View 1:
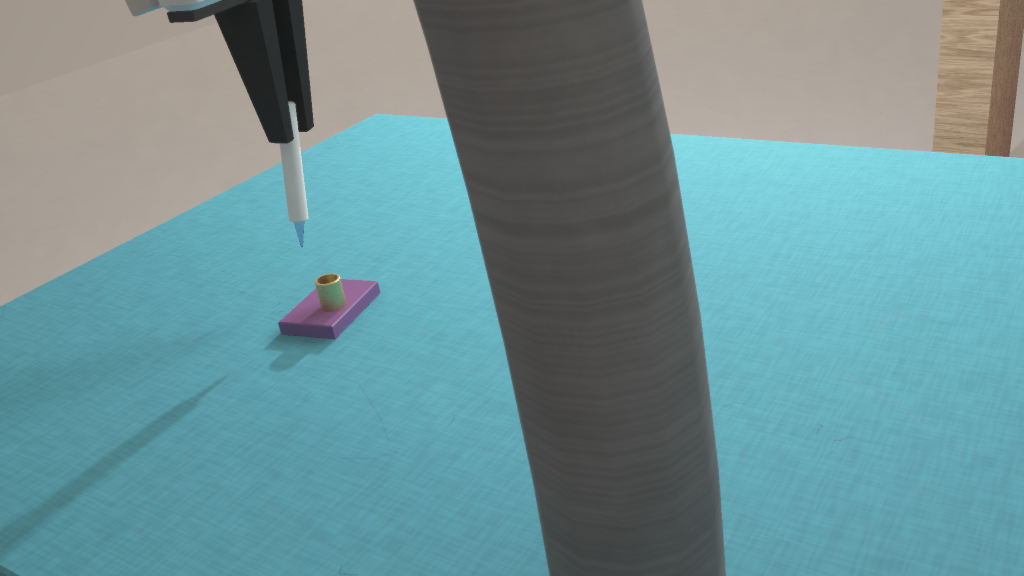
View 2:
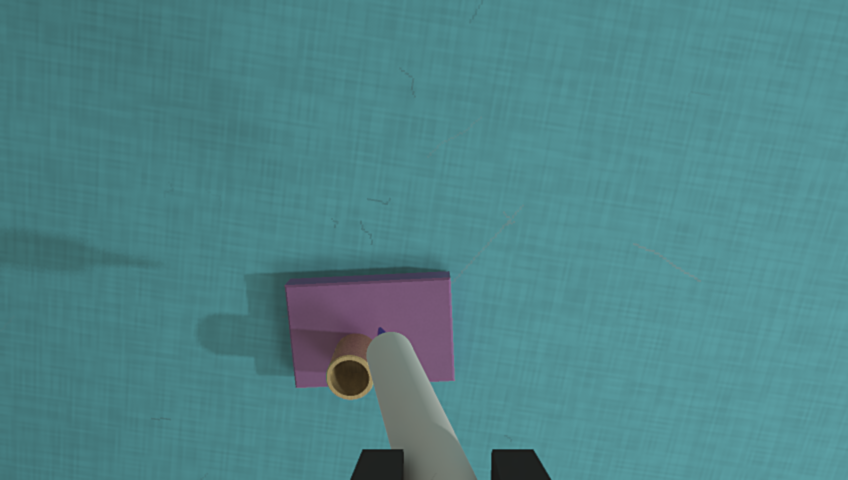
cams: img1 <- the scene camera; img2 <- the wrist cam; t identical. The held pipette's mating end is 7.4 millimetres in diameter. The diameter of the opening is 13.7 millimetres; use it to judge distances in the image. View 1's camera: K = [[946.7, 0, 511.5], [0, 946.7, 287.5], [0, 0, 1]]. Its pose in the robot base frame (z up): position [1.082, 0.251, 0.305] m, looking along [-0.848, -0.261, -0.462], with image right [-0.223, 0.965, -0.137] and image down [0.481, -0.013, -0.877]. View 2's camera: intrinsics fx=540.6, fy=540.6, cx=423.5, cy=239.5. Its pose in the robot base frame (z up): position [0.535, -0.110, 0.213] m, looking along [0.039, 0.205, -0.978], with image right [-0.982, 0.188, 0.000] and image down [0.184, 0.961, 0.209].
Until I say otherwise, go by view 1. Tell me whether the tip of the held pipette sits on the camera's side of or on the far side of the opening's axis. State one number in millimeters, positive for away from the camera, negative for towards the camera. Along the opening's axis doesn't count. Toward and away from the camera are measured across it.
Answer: 25.1
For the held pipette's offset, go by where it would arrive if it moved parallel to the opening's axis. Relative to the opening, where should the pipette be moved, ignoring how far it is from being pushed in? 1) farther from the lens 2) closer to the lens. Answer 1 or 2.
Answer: 2
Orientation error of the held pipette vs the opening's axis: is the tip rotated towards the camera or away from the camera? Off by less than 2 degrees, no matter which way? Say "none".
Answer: Towards
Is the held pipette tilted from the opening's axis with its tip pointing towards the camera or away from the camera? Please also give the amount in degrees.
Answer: Towards, 10 degrees
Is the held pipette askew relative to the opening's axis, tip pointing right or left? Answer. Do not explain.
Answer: Left
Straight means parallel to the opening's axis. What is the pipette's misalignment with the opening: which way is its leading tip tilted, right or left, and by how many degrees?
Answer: Left, 8 degrees
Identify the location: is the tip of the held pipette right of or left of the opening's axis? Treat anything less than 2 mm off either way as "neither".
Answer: Left
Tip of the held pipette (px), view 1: (301, 246)
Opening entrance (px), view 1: (327, 279)
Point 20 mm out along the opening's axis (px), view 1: (320, 251)
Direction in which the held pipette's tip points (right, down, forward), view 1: [0.05, 0.96, 0.28]
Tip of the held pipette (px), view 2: (380, 329)
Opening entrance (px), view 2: (349, 378)
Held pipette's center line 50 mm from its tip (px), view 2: (410, 409)
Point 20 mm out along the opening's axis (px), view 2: (341, 407)
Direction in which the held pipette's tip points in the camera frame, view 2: [-0.21, -0.20, 0.96]
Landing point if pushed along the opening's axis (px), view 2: (383, 311)
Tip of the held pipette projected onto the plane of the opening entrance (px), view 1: (307, 268)
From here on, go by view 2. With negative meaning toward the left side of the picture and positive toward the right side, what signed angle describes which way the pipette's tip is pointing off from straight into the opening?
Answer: -12°
